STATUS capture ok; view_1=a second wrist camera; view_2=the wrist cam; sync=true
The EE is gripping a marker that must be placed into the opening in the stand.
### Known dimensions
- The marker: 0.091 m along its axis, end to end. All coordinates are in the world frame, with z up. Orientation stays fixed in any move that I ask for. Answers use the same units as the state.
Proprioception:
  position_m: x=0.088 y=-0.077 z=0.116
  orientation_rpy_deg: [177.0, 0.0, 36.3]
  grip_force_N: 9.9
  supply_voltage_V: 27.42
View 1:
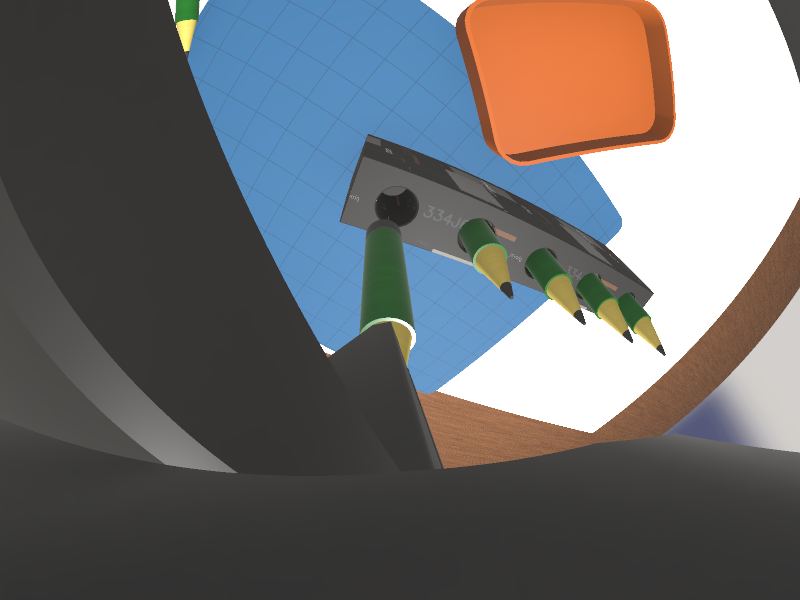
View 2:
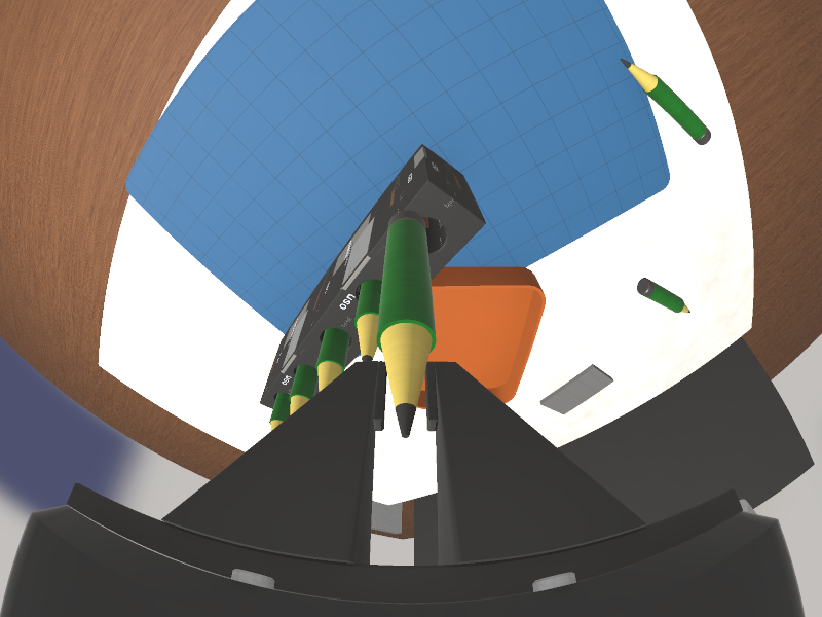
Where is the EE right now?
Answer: x=0.088 y=-0.077 z=0.116
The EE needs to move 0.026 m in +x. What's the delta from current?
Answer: x=0.026 y=0.000 z=0.000
